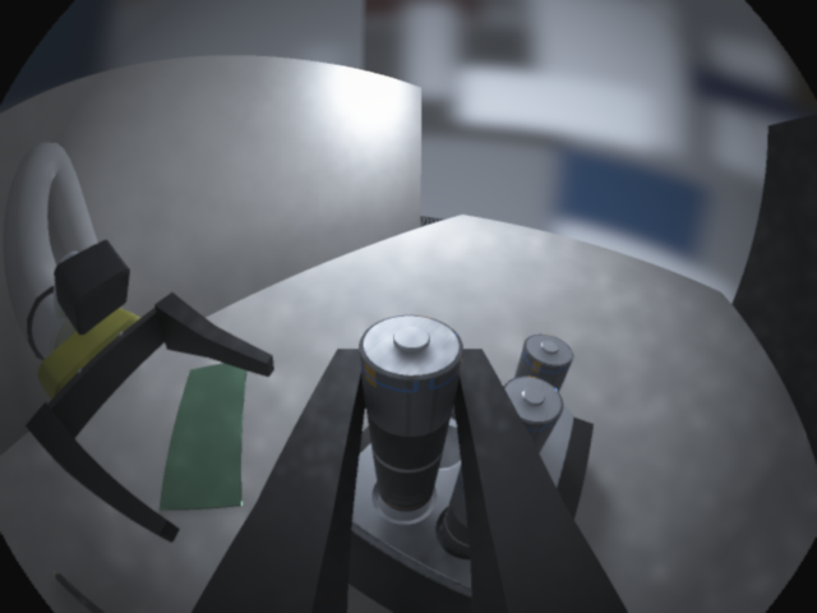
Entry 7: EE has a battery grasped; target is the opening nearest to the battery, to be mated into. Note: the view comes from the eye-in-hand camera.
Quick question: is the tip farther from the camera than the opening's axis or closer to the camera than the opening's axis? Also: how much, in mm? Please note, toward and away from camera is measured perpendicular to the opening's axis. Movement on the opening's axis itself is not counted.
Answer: farther, 0.6 mm
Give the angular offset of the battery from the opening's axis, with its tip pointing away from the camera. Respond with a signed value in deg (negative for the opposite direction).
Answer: 2
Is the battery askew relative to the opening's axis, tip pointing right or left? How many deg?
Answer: left, 1°
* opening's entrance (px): (404, 495)
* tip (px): (405, 486)
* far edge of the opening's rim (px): (403, 472)
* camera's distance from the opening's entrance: 12.0 cm
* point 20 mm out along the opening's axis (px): (403, 473)
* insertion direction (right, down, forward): [0.00, 0.85, 0.52]
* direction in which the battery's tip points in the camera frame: [-0.03, 0.84, 0.55]
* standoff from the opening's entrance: 7.0 mm
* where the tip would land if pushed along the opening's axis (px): (406, 493)
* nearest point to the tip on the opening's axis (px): (404, 488)
